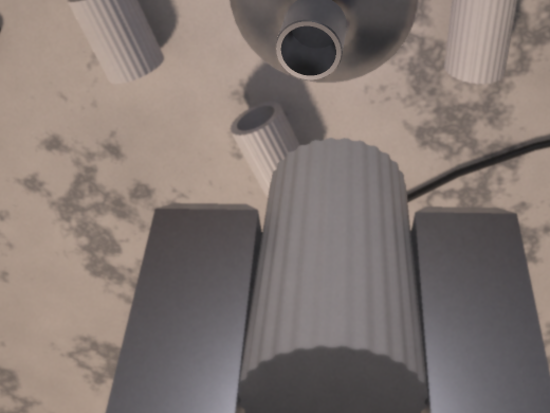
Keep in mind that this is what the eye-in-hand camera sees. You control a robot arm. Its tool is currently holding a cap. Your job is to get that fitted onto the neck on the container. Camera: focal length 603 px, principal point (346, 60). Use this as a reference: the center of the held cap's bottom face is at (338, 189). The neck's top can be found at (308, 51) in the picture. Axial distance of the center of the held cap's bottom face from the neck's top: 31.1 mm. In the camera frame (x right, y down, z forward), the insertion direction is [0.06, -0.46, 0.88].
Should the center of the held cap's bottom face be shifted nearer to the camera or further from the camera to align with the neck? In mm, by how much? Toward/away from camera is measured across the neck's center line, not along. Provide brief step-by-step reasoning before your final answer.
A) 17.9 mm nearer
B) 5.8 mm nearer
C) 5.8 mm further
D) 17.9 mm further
Leading end at (338, 189), neck at (308, 51)
Gap along the axis ≈ 31.1 mm
Pushed straight on, it lands at (350, 86)
Its miss has a component of 26.3 px further from the camera
Scale that way ≈ 4.54 px/mm
Offset = 26.3 / 4.54 = 5.8 mm
=> B

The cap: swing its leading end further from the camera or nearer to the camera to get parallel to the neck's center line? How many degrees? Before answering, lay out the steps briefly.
Leading end at (338, 189)
30 mm back along its center line: (332, 391)
If it were straight, that would be at (316, 374)
The difference has a component of 15.4 px further from the camera
At about 5.97 px/mm, that's 15.4 / 5.97 = 2.6 mm
Its back end leans asin(2.6 / 30) = 5° that way, so its leading end points nearer to the camera
=> Further, 5°

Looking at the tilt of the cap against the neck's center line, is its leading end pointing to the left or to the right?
Left
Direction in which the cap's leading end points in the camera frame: [0.01, -0.55, 0.84]
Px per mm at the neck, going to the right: 5.2
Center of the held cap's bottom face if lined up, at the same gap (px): (282, 147)
